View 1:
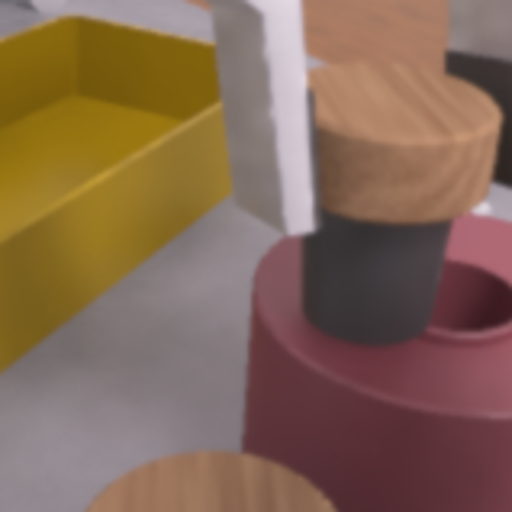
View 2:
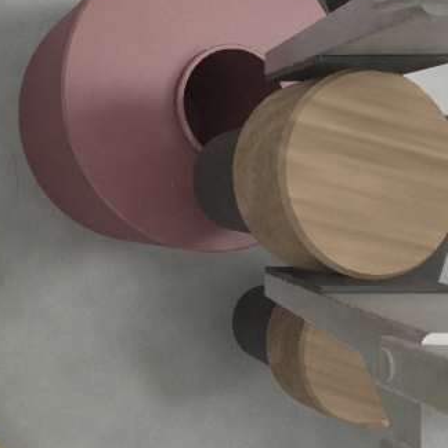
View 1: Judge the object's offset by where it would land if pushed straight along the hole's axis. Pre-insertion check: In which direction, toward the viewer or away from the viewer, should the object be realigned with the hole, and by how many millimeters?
Away from the viewer, 11.2 mm
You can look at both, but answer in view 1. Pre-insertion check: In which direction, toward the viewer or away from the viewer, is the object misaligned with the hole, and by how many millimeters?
Toward the viewer, 11.2 mm
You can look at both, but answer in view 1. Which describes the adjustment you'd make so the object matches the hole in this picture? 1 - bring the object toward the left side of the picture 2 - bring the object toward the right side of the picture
2
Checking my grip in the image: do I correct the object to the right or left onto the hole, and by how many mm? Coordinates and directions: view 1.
Right, 15.9 mm
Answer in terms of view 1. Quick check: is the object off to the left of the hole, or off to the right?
It's off to the left.
